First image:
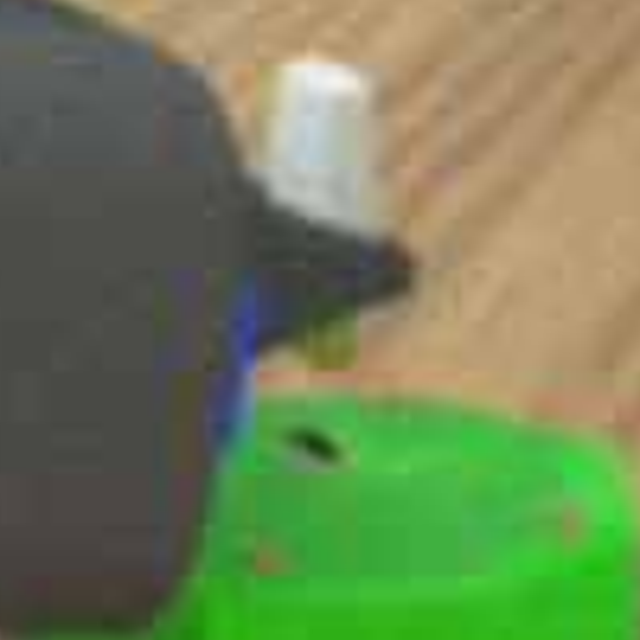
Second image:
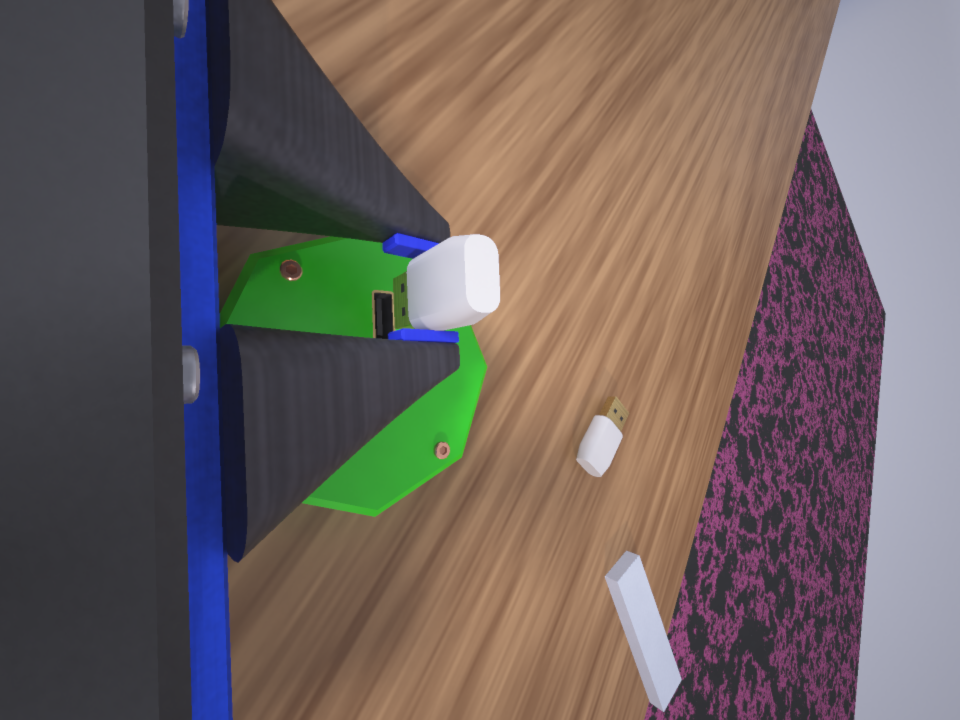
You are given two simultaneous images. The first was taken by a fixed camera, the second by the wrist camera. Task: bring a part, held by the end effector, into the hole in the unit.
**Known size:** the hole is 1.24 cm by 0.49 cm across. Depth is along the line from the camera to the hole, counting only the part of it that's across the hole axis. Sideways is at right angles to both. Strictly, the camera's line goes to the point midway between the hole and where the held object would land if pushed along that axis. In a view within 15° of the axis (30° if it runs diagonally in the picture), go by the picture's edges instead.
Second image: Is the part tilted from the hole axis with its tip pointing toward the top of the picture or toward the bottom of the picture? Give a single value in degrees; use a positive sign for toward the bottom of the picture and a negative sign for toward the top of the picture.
-2
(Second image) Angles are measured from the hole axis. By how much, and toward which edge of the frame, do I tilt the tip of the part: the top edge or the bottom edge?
2° toward the bottom edge
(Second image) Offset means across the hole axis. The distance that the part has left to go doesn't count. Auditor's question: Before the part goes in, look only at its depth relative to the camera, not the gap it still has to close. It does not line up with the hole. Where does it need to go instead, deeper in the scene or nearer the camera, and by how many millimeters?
Nearer the camera, 1 mm
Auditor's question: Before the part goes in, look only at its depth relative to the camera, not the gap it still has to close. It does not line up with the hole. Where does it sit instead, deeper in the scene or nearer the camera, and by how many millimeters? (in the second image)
Deeper in the scene, 1 mm
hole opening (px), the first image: (312, 444)
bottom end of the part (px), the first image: (315, 357)
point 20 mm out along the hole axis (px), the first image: (314, 278)
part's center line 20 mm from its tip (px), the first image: (321, 191)
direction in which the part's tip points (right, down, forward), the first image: [0.00, 0.89, 0.46]
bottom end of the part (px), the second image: (402, 304)
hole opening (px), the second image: (383, 316)
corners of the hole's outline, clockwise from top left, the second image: (373, 292), (391, 293), (393, 340), (375, 340)
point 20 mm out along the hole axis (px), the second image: (417, 300)
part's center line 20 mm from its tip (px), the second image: (443, 288)
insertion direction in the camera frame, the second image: [-0.56, 0.08, 0.82]
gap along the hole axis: 10 mm
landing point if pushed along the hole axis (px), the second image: (386, 312)
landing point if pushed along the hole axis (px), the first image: (314, 440)
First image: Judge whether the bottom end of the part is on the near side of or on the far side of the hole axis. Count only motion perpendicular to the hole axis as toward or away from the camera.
far side
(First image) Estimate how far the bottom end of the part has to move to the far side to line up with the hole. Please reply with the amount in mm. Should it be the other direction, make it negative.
-1
